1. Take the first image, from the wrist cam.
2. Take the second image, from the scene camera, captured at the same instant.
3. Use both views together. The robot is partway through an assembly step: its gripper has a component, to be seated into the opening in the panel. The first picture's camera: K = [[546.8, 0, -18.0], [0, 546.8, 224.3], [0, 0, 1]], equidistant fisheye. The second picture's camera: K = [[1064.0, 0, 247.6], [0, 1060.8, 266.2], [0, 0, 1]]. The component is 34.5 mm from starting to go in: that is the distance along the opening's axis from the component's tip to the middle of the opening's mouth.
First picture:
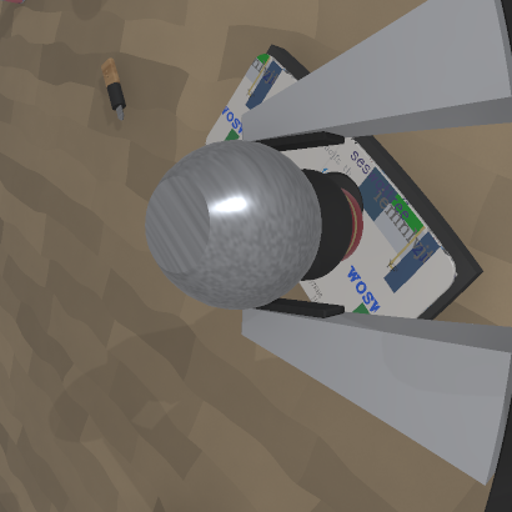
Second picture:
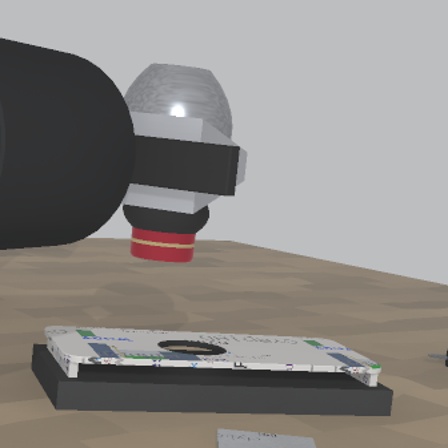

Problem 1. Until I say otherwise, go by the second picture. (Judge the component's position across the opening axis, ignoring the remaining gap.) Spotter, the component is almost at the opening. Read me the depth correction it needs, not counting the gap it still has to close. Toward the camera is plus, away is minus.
-15.2 mm
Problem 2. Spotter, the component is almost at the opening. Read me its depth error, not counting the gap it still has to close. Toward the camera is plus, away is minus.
+15.2 mm
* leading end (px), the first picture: x=333, y=224
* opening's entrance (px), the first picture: x=333, y=207
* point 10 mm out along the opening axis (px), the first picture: x=320, y=206
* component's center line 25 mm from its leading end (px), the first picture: x=287, y=224
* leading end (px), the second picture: x=161, y=257
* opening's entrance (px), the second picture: x=192, y=347
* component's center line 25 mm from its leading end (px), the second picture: x=168, y=188
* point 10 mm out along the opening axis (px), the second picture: x=194, y=321
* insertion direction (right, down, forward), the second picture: [-0.11, 0.99, 0.11]
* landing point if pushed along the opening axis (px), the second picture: x=151, y=351
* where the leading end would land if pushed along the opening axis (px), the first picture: x=380, y=224
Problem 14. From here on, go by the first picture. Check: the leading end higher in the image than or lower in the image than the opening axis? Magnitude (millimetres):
5.7 mm lower
